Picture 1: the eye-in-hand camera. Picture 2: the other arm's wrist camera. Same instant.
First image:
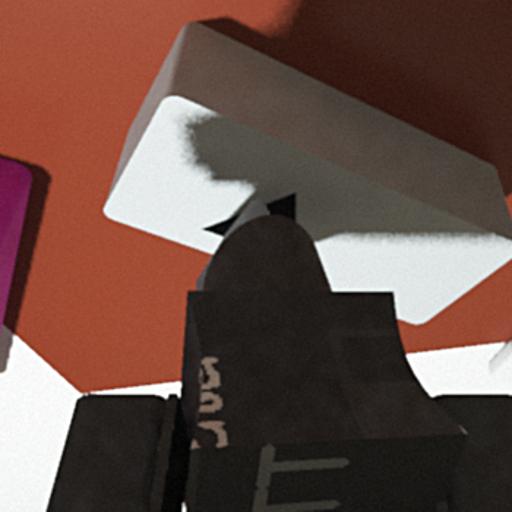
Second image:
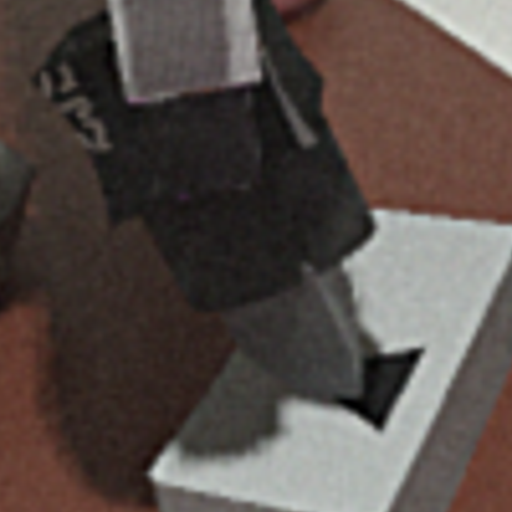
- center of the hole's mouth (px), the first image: (264, 229)
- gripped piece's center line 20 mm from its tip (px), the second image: (298, 296)
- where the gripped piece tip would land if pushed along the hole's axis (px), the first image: (249, 218)
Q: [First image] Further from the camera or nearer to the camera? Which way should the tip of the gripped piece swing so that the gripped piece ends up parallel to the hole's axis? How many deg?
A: 19° nearer
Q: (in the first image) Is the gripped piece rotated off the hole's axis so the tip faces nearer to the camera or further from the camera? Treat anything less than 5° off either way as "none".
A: further
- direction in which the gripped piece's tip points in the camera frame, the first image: [-0.18, -0.42, 0.89]
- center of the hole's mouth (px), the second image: (365, 381)
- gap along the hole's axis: 2 mm
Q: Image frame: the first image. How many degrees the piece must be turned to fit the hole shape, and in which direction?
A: 21° clockwise
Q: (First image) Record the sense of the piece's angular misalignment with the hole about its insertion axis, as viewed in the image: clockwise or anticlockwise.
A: anticlockwise
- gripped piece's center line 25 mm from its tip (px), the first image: (261, 290)
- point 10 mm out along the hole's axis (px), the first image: (262, 263)
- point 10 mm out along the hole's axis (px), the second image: (361, 338)
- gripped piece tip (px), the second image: (344, 386)
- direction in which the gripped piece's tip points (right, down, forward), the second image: [0.42, 0.84, 0.33]
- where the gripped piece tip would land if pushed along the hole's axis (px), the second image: (345, 397)
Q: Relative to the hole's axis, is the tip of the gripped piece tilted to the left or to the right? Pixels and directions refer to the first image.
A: left
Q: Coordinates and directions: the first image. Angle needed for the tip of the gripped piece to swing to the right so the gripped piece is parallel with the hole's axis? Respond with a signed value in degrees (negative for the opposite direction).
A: 9
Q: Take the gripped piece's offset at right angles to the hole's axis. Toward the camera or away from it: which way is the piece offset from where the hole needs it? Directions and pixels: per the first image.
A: Toward
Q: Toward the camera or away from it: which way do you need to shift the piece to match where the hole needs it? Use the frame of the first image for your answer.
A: Away
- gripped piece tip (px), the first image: (248, 225)
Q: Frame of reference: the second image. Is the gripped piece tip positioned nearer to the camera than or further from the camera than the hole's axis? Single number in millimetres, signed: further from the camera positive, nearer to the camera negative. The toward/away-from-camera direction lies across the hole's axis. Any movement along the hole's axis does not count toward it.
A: -4
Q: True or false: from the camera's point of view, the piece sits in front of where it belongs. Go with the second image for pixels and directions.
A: True
